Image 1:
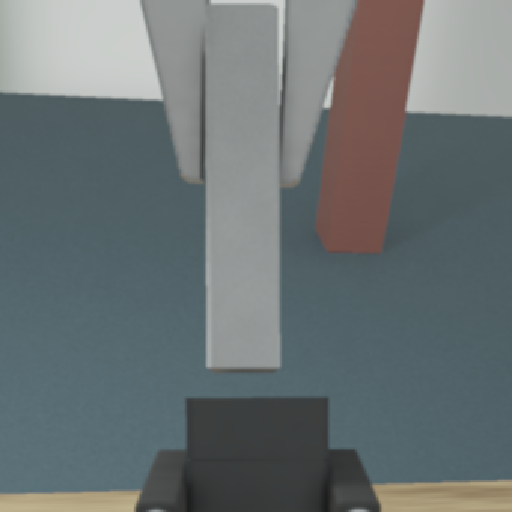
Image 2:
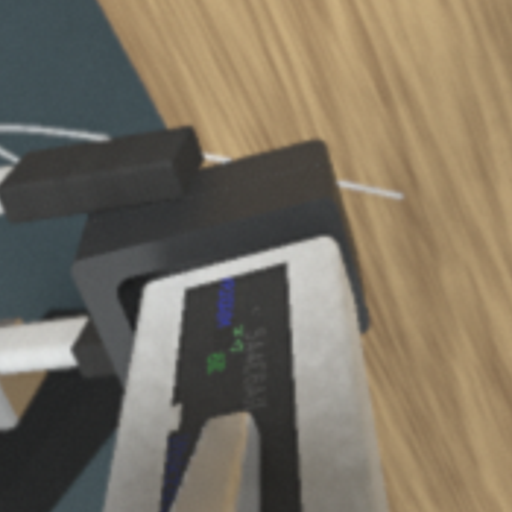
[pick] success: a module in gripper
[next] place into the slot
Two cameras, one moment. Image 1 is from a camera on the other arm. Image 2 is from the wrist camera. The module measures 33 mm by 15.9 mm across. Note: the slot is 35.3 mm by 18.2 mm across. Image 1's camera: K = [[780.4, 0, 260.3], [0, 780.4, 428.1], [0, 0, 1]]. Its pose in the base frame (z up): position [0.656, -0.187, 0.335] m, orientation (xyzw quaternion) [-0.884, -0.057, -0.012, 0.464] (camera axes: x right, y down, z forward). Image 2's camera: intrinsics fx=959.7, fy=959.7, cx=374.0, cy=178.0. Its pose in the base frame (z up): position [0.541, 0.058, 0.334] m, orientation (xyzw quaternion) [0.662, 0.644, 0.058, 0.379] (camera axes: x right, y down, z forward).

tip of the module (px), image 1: (243, 371)
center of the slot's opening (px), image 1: (256, 397)
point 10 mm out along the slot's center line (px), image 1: (256, 353)
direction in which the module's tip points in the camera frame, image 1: [0.00, 1.00, 0.04]
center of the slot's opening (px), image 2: (226, 298)
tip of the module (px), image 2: (250, 297)
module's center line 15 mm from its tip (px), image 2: (250, 351)
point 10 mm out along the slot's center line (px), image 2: (224, 332)
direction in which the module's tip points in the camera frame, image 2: [-0.11, -0.45, 0.88]
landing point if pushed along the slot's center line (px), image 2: (250, 277)
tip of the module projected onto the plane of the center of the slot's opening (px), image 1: (243, 397)
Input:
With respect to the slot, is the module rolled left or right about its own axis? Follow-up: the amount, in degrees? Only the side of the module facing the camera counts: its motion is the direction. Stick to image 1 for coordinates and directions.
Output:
0°
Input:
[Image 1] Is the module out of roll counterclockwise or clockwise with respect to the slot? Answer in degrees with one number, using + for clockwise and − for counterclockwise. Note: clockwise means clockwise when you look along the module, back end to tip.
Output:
0
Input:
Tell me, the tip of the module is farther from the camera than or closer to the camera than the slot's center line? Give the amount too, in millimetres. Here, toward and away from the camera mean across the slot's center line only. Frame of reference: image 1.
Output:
5.4 mm farther
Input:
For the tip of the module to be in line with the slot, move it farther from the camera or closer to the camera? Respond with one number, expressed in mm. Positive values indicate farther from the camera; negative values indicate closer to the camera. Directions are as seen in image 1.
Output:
-5.4
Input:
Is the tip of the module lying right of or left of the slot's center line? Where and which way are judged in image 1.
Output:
left
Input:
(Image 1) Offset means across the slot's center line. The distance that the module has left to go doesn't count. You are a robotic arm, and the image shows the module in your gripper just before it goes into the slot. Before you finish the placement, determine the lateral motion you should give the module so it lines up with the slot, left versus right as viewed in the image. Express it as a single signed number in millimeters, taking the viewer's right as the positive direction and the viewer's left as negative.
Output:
+3.0 mm
